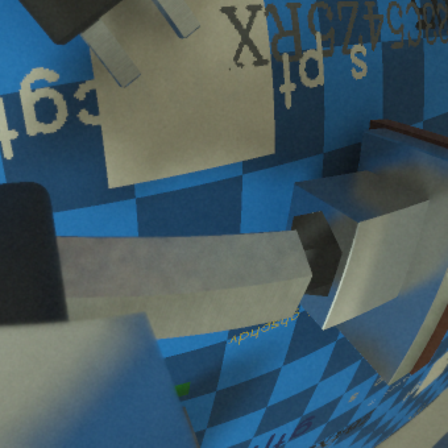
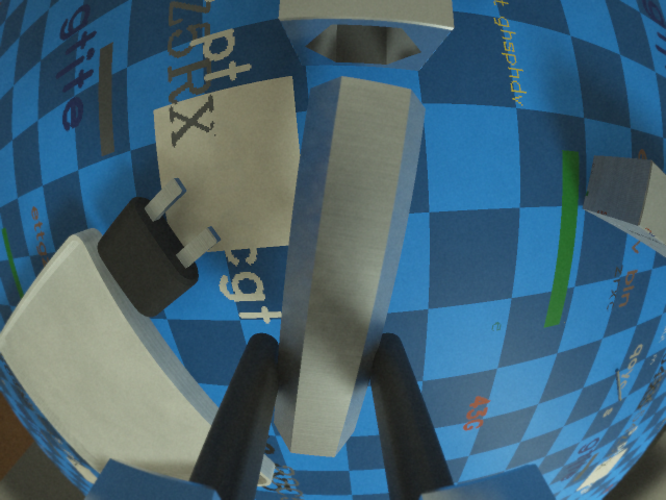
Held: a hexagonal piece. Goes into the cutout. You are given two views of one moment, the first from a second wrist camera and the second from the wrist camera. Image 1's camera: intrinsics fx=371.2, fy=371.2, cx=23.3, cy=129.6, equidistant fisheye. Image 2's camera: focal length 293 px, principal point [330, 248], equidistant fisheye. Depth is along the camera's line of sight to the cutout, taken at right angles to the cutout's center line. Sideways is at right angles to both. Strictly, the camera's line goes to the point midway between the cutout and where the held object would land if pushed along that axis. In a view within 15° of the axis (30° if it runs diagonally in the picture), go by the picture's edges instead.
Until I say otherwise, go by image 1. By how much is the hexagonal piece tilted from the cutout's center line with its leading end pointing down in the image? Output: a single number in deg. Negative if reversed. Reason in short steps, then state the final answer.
Leading end at [279, 272]
50 mm back along its center line: [112, 286]
If it were straight, that would be at [108, 301]
The difference has a component of 14.2 px up in the image
At about 4.08 px/mm, that's 14.2 / 4.08 = 3.5 mm
Its back end leans asin(3.5 / 50) = 4° that way, so its leading end points down in the image
=> 4
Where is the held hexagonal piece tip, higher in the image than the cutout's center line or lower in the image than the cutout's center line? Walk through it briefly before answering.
Leading end at [279, 272], cutout at [310, 254]
Gap along the axis ≈ 13.9 mm
Pushed straight in, it lands at [315, 263]
Its miss has a component of 9.4 px down in the image
Scale that way ≈ 3.3 px/mm
Offset = 9.4 / 3.3 = 2.8 mm
=> lower
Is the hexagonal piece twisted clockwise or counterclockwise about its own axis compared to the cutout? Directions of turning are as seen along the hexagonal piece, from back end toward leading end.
clockwise
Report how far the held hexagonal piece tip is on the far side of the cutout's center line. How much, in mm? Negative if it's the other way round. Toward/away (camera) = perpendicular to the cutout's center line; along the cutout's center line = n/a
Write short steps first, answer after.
Image 1: leading end at [279, 272], cutout at [310, 254]
Image 2: leading end at [369, 96], cutout at [363, 47]
Let g be the gap along the axis, d the offset away from image 1's camera, and s the offset downward in image 1
s ≈ 2.8 mm
In image 1 it looks 9.7 mm out along the axis: 0.77 g + 0.64 d - 0.01 s = 9.7
In image 2 it looks 1.4 mm across the axis (right is positive): 0.58 d + 0.81 s = 1.4
Solving: g = 13.9 mm, d = -1.5 mm
=> -1.5
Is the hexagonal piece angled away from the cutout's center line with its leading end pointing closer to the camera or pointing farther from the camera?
farther
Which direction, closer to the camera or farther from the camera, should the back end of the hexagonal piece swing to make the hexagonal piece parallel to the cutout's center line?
farther
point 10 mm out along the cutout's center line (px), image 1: [286, 261]
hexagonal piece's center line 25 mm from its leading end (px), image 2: [353, 202]
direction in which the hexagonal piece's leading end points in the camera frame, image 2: [0.15, -0.96, -0.25]
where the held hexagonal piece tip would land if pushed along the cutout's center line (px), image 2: [370, 42]
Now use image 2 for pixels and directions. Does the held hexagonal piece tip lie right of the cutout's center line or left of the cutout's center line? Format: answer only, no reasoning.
right
